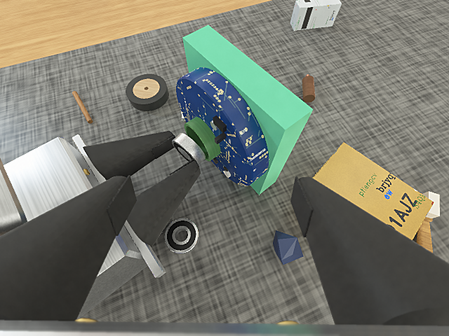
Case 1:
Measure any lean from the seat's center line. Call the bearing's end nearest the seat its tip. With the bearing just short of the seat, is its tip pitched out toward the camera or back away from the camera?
Back away from the camera

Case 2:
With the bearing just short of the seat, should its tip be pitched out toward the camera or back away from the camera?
Out toward the camera

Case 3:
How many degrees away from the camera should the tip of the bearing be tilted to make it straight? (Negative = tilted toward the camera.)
-3°

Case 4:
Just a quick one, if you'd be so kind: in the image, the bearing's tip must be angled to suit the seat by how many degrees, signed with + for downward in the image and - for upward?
+11°

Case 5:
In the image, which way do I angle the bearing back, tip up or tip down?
Tip down
